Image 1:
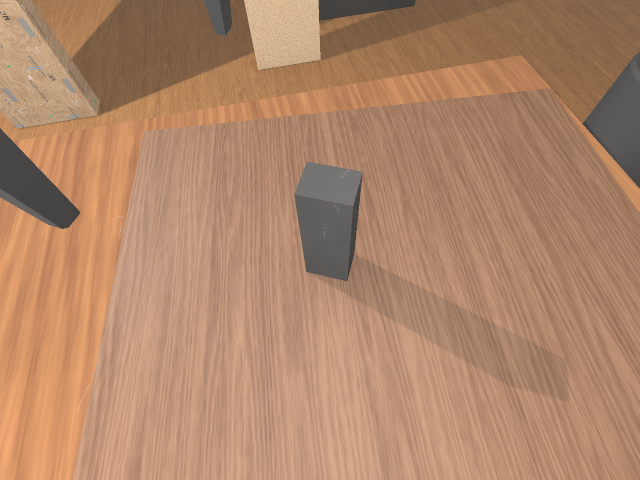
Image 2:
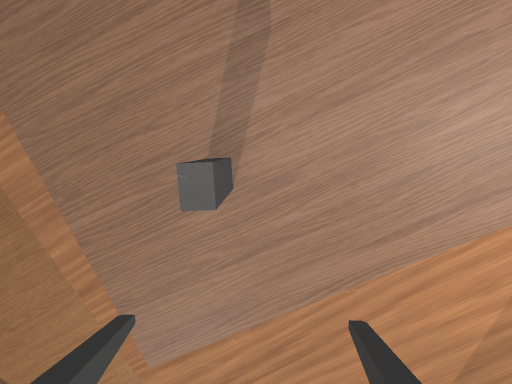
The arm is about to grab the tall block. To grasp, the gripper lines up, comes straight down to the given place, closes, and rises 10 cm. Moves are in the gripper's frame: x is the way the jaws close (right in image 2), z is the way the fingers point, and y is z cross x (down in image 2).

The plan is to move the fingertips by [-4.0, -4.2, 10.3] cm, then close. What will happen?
It's held firmly, and lifts cleanly.

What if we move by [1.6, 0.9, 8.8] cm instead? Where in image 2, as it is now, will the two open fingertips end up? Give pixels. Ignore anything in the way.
[213, 256] and [334, 258]
